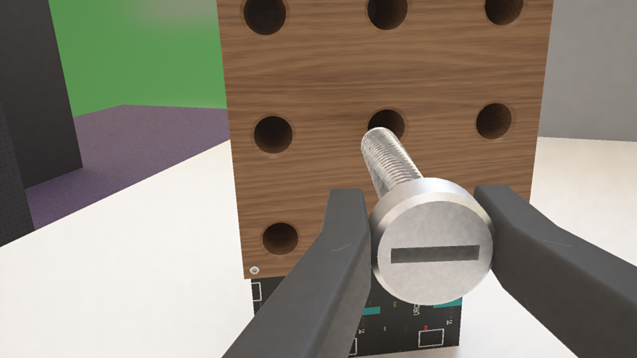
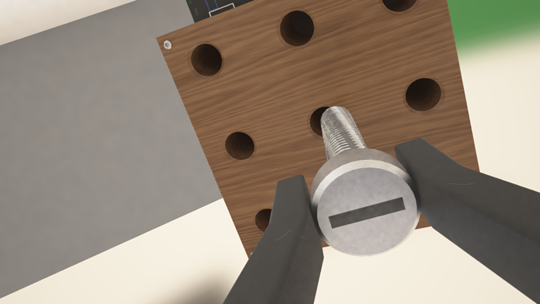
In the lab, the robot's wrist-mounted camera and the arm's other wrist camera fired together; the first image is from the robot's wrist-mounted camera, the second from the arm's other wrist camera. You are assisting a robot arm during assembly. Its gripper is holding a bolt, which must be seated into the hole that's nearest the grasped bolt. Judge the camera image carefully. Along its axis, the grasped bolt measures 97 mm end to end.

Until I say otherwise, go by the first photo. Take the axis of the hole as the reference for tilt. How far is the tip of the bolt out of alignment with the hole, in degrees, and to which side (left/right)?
6 degrees, right

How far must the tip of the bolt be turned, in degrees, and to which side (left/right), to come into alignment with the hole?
6 degrees, left

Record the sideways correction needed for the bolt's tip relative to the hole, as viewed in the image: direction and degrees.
Left, 6°

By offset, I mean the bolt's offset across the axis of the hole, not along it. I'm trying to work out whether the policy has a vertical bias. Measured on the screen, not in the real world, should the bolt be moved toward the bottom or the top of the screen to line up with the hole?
Top

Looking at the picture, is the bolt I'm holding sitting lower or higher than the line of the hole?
lower

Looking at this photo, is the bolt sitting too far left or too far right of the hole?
It's sitting too far left.

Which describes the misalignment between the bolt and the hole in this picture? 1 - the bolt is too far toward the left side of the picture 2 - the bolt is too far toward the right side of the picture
1

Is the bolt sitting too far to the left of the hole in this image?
Yes
